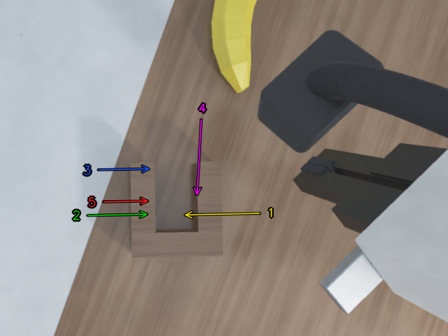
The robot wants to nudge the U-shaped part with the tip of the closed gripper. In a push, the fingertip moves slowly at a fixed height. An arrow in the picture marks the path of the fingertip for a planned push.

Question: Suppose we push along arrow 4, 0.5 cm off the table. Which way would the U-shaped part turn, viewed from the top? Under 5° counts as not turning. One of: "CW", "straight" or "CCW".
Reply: CW

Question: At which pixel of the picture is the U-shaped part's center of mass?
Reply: (175, 215)

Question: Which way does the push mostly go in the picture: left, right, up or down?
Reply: down
